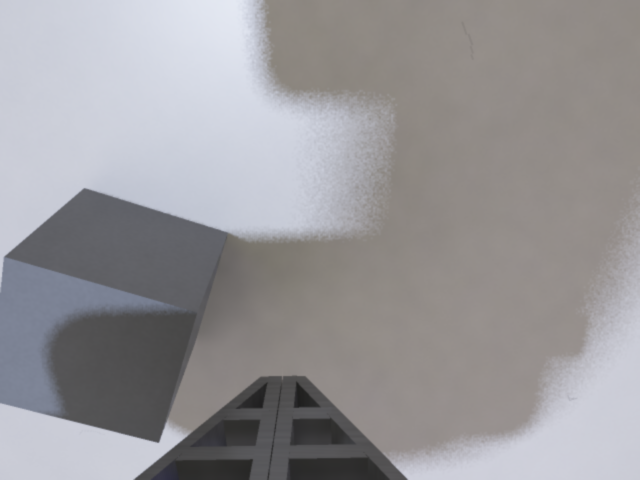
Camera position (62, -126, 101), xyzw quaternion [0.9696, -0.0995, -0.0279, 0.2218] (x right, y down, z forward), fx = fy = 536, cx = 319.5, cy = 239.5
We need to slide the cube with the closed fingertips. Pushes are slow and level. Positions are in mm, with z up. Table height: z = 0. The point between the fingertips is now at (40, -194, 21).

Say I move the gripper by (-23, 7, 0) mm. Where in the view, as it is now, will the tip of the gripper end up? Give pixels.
(158, 380)

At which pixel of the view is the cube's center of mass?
(119, 308)

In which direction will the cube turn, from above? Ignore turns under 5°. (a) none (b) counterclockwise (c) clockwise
c

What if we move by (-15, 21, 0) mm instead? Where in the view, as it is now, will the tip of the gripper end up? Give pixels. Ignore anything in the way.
(171, 312)
